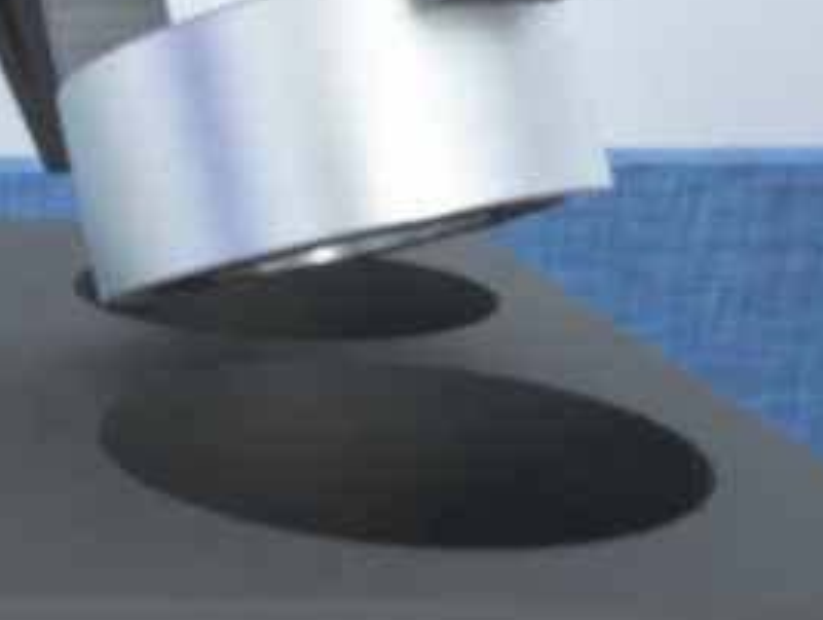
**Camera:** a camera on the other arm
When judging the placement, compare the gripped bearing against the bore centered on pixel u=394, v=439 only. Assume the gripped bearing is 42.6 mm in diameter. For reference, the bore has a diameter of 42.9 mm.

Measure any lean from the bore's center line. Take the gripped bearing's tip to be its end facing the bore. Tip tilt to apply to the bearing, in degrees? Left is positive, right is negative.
+16°
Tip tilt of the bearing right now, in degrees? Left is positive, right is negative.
-16°
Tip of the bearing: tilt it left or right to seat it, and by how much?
Left by 16°
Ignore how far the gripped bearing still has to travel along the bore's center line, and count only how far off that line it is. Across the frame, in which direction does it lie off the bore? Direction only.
left
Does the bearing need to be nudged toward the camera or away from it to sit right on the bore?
Toward it
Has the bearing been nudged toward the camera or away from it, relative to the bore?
Away from it
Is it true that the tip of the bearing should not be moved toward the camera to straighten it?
Yes
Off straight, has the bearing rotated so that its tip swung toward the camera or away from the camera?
Toward the camera
